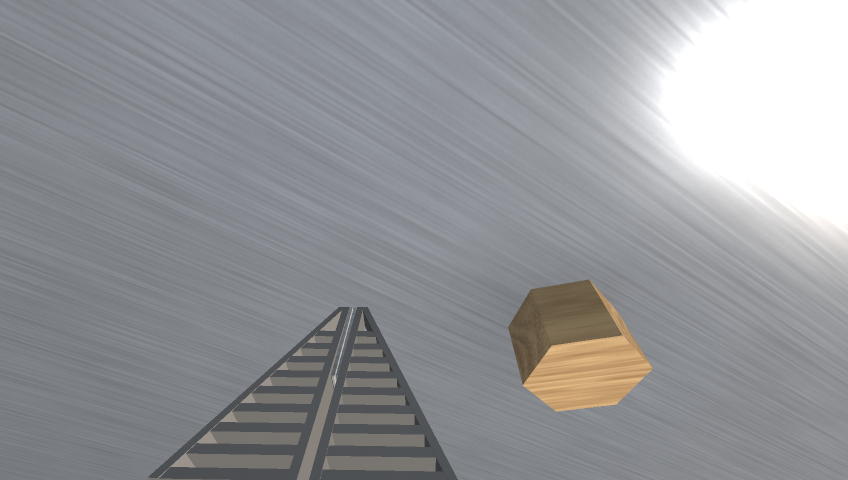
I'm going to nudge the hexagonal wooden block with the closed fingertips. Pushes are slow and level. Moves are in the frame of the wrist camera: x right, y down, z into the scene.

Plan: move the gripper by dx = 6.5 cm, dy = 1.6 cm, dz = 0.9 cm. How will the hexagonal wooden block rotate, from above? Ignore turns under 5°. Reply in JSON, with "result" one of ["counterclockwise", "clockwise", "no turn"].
{"result": "no turn"}
